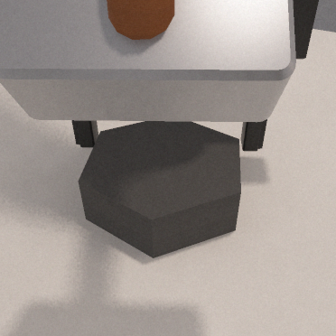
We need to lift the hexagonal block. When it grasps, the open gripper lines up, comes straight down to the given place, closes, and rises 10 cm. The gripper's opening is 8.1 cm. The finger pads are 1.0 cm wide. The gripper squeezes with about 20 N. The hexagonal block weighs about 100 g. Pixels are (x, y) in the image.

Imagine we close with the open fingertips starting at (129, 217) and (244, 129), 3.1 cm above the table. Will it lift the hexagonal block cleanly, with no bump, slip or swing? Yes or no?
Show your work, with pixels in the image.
Way in: clear.
Between the pads: nothing. They close 0.7 cm short of it.
Answer: No
